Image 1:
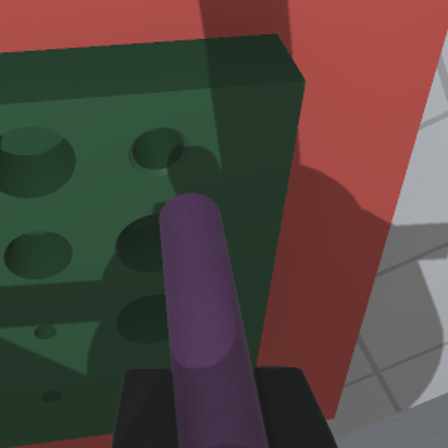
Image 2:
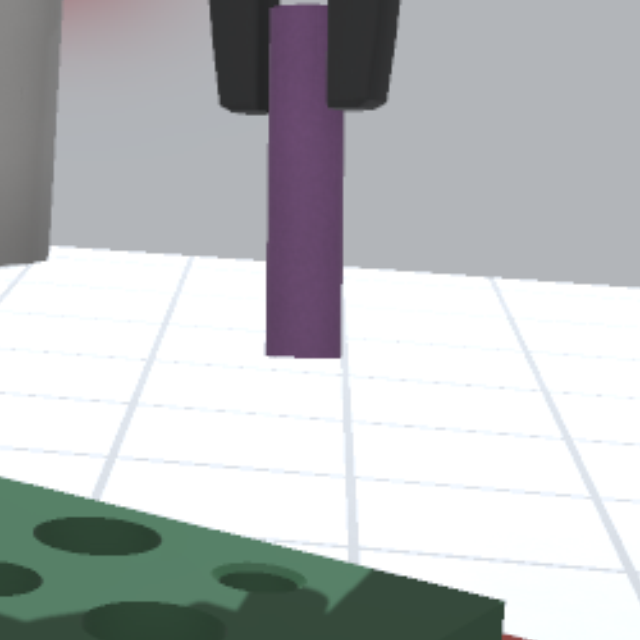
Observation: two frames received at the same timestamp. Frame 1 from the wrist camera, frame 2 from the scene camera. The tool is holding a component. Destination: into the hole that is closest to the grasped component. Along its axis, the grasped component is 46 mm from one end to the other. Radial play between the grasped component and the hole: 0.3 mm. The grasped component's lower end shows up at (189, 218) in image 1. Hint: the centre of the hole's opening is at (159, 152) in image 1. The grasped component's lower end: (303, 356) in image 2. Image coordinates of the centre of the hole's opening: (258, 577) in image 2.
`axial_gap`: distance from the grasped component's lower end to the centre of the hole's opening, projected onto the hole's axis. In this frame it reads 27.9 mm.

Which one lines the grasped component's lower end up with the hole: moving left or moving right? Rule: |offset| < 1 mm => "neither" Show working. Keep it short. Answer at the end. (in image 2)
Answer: Leading end at (303, 356), hole at (258, 577)
Gap along the axis ≈ 27.9 mm
Pushed straight in, it lands at (288, 562)
Its miss has a component of 28.6 px right
Scale that way ≈ 7.7 px/mm
Offset = 28.6 / 7.7 = 3.7 mm
=> Left
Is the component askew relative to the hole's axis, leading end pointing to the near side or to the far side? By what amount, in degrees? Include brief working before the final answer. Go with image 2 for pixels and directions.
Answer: If it were straight, the component would be seen about 78° from end-on
It's seen about 88° from end-on
Its back end leans 88 - 78 = 10° to the far side, so its leading end points to the near side
=> 10° to the near side
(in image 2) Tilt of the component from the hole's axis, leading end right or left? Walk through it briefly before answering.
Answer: Leading end at (303, 356)
30 mm back along its center line: (306, 127)
If it were straight, that would be at (319, 128)
The difference has a component of 13.4 px left
At about 7.78 px/mm, that's 13.4 / 7.78 = 1.7 mm
Its back end leans asin(1.7 / 30) = 3° that way, so its leading end points right
=> Right
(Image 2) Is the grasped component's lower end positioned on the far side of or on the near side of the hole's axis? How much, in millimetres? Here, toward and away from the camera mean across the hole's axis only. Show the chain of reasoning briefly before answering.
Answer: Image 2: leading end at (303, 356), hole at (258, 577)
Image 1: leading end at (189, 218), hole at (159, 152)
Let g be the gap along the axis, d the offset away from image 2's camera, and s the offset to the right in image 2
s ≈ 3.7 mm
In image 2 it looks 28.9 mm out along the axis: 0.95 g + 0.31 d = 28.9
In image 1 it looks 11.5 mm out along the axis: 0.64 g - 0.74 d - 0.18 s = 11.5
Solving: g = 27.9 mm, d = 7.7 mm
=> 7.7 mm to the far side
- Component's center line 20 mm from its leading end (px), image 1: (202, 306)
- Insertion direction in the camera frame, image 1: [-0.15, -0.58, 0.80]
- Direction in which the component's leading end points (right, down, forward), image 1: [-0.01, -0.49, 0.87]
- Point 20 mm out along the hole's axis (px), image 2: (269, 426)
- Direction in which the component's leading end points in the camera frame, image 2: [-0.02, 1.00, -0.03]
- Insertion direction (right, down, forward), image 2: [-0.05, 0.99, 0.15]
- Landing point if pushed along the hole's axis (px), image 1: (158, 117)
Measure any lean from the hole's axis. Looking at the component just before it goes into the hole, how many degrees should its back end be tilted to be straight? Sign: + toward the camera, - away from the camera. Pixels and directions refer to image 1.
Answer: -9°
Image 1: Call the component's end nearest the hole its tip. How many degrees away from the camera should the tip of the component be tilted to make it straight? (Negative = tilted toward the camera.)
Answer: -9°
